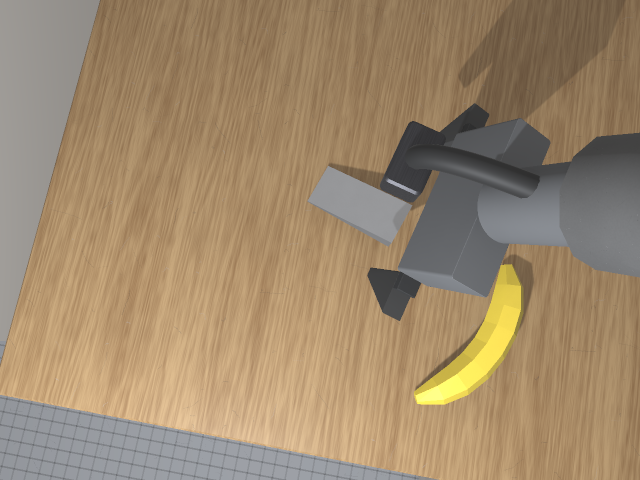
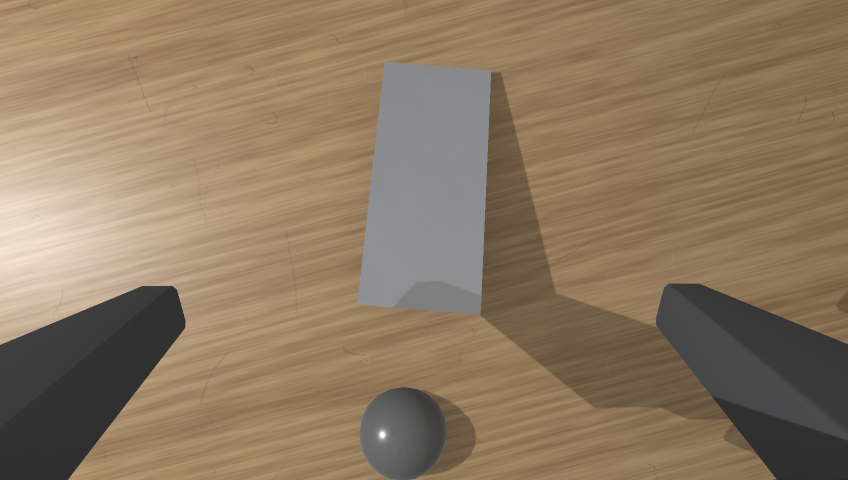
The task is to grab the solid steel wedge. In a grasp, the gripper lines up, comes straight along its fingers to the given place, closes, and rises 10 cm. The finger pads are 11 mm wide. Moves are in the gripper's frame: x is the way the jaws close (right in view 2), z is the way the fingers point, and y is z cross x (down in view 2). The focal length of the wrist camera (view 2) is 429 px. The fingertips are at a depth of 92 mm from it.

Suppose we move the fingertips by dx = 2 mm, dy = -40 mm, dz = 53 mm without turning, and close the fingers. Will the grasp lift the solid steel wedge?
No

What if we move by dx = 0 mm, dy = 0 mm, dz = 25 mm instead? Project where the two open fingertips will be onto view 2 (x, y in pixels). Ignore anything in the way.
(229, 254) and (611, 252)

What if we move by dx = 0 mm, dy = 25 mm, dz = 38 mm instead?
(260, 307) and (582, 305)

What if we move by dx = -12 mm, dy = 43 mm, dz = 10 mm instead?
(193, 420) and (565, 418)
